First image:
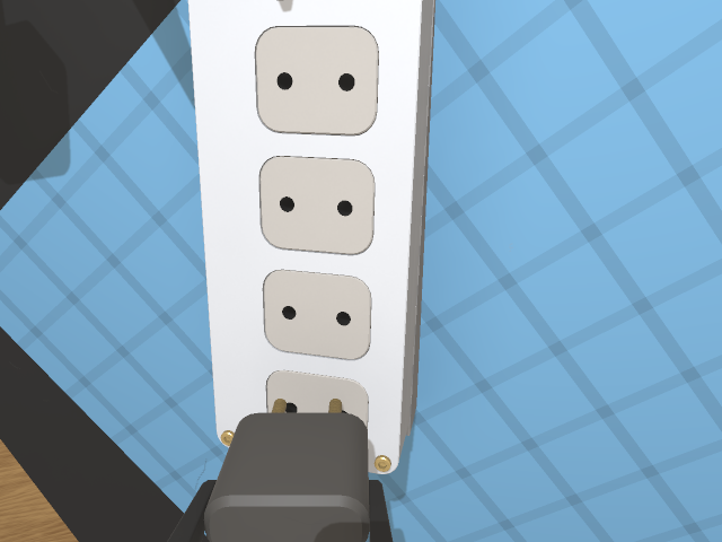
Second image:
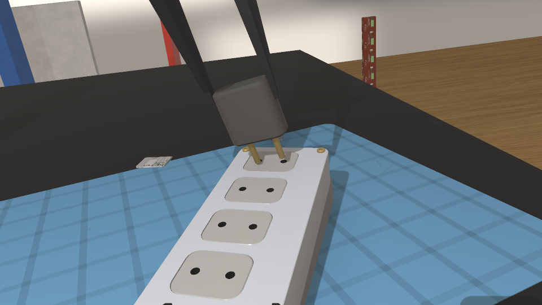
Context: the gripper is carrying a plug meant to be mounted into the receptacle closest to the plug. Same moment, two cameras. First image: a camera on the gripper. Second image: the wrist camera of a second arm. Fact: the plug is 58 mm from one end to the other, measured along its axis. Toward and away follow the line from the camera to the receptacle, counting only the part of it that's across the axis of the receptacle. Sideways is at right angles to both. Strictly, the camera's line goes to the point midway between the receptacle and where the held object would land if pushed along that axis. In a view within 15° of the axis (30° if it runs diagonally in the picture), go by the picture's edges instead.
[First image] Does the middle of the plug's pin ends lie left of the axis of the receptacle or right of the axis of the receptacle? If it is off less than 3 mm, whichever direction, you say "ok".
left

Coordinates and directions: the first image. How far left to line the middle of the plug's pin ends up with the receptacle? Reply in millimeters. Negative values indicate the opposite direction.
-4.1

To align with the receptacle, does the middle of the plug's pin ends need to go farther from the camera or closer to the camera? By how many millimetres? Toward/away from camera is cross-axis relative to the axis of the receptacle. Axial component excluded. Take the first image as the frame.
4.6 mm farther

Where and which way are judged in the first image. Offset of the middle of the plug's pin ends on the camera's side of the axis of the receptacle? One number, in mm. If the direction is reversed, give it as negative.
4.6

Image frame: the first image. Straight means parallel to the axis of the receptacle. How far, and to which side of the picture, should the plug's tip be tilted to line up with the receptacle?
12° to the right

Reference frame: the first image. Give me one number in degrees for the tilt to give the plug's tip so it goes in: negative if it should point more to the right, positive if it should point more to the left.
-12°
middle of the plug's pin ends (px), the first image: [308, 403]
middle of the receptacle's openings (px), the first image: [316, 412]
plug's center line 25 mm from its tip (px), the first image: [300, 447]
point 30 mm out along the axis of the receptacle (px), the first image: [286, 464]
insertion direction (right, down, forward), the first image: [0.23, -0.29, 0.93]
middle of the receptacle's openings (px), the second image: [271, 161]
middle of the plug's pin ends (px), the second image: [270, 160]
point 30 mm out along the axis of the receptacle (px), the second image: [265, 123]
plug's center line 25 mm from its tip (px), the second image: [257, 129]
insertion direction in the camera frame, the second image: [0.13, 0.88, 0.46]
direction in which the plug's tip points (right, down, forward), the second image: [0.34, 0.86, 0.39]
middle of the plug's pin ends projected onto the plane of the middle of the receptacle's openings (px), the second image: [271, 165]
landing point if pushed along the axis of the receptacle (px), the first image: [311, 397]

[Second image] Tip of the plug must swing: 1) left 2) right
1

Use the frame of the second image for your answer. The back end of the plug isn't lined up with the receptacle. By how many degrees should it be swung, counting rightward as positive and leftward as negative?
+12°
